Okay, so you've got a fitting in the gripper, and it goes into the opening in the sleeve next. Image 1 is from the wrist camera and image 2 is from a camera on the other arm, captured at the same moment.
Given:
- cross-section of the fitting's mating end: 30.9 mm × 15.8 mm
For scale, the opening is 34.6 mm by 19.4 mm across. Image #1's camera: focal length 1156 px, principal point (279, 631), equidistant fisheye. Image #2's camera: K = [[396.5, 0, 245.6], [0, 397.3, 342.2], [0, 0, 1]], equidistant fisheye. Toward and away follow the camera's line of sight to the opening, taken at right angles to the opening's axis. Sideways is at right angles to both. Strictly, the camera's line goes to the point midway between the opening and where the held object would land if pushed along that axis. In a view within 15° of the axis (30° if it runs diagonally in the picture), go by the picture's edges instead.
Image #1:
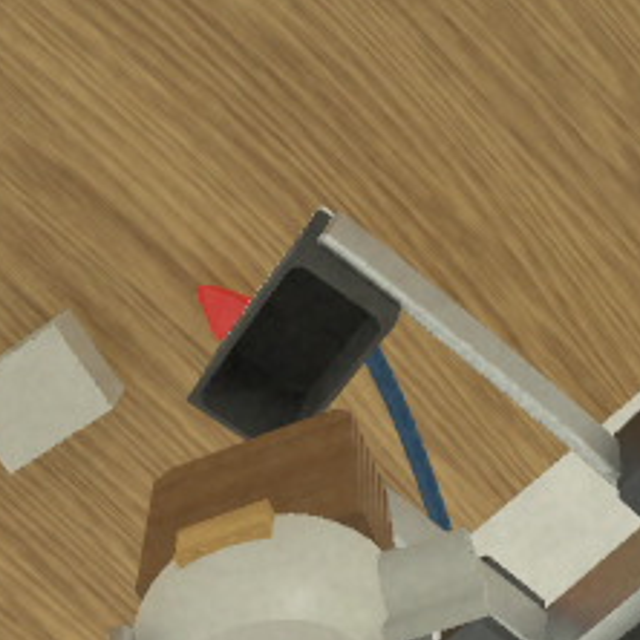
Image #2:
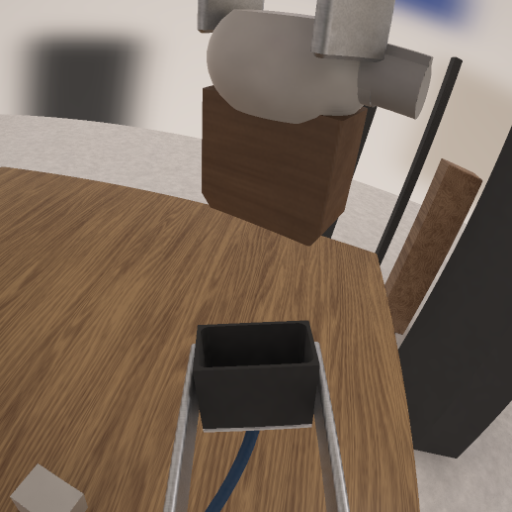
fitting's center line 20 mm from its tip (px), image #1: (269, 554)
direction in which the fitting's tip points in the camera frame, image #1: [0.00, -0.63, 0.78]
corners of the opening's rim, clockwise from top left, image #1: (295, 260), (386, 325), (279, 457), (194, 399)
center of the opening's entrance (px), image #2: (254, 343)
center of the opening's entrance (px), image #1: (287, 362)
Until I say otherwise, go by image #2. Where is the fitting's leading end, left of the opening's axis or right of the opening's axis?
right
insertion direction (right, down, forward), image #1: [0.19, -0.60, 0.78]
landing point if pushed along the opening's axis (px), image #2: (271, 351)
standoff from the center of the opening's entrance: 43.9 mm
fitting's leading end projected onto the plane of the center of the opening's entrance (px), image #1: (319, 357)
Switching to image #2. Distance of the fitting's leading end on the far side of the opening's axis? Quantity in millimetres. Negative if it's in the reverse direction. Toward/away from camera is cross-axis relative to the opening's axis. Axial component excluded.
-3.8
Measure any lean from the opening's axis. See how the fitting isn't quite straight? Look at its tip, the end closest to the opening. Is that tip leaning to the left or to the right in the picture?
Left
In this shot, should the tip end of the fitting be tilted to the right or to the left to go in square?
It should be tilted to the right.
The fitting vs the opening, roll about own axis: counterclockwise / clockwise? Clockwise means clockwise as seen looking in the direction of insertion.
clockwise
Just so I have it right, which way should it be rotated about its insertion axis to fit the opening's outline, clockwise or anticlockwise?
Anticlockwise
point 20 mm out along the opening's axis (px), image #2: (253, 288)
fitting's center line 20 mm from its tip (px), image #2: (280, 135)
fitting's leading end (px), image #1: (270, 476)
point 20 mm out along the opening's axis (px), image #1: (264, 411)
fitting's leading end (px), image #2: (271, 213)
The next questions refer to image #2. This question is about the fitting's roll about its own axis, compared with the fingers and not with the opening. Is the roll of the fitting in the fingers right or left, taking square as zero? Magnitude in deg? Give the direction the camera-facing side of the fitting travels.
22.5° right
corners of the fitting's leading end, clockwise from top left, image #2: (208, 206), (240, 186), (334, 221), (309, 247)
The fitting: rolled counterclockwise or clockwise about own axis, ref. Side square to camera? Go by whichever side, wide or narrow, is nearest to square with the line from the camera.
clockwise
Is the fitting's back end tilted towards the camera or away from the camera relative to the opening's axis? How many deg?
9.7° towards
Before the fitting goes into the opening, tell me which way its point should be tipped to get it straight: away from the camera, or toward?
Toward
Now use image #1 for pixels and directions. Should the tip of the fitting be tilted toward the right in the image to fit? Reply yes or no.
yes
